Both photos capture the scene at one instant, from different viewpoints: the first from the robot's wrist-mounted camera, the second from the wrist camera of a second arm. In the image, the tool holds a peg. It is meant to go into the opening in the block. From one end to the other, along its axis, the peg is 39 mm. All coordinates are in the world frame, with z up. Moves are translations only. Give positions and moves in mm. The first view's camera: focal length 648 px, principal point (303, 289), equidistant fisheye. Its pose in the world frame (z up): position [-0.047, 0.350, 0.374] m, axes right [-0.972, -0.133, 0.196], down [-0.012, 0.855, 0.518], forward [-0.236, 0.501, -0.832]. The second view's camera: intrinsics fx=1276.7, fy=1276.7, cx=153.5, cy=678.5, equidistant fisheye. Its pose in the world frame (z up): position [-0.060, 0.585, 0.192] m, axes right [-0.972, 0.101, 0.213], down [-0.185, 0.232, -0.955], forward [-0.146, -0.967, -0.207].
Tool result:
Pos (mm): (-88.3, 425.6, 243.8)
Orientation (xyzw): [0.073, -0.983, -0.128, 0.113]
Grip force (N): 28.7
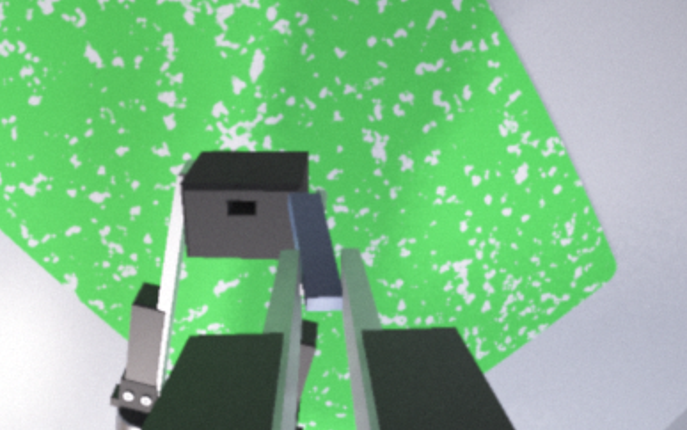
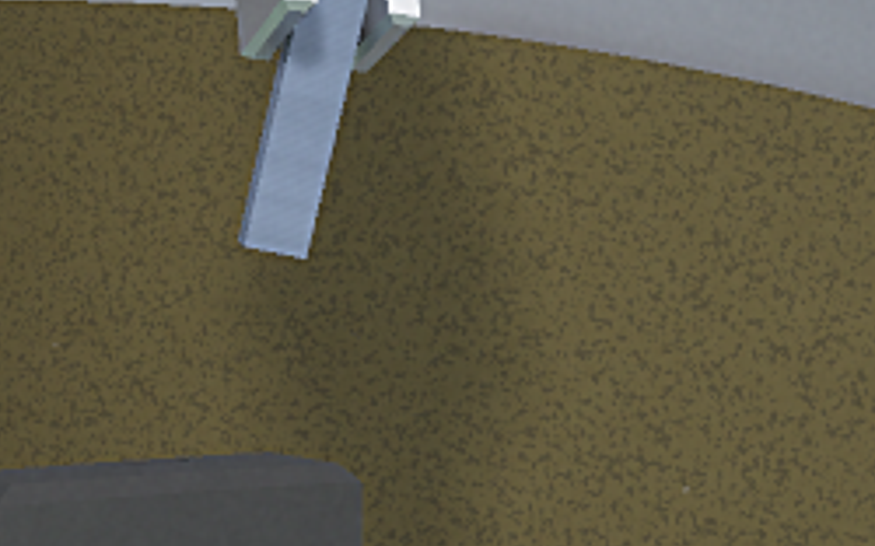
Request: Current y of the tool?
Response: 425.6 mm
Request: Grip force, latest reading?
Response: 28.7 N
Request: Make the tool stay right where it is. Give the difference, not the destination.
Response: (0.0, 0.0, 0.0)
